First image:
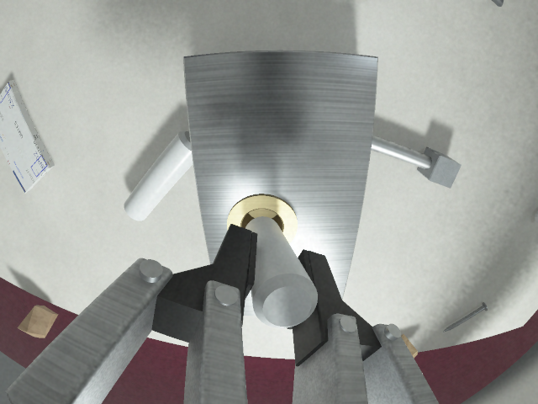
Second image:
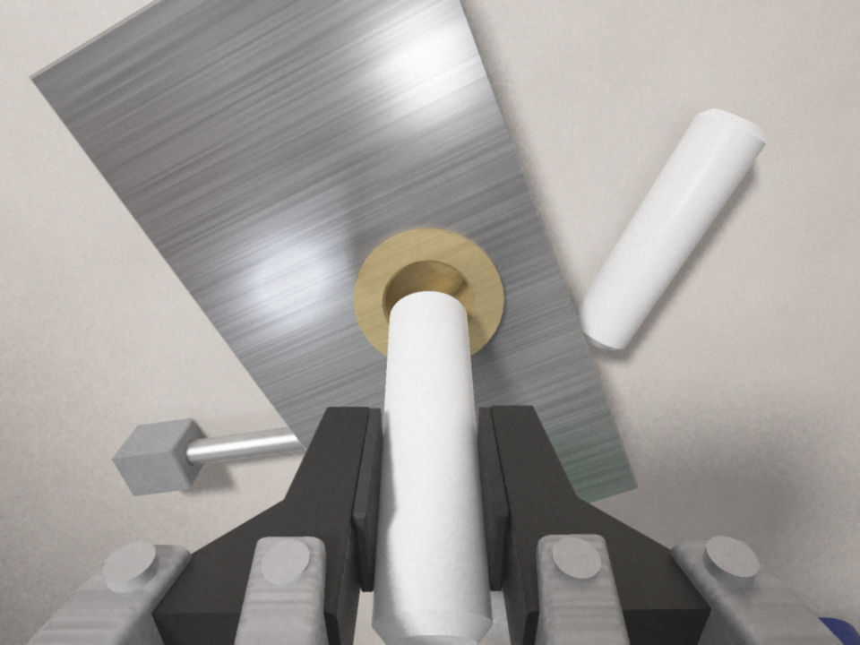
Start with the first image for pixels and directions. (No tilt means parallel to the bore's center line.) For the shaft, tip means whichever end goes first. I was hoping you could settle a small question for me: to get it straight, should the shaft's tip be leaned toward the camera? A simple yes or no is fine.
Yes

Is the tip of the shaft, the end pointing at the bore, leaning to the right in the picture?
No

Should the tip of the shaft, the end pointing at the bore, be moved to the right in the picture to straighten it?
Yes
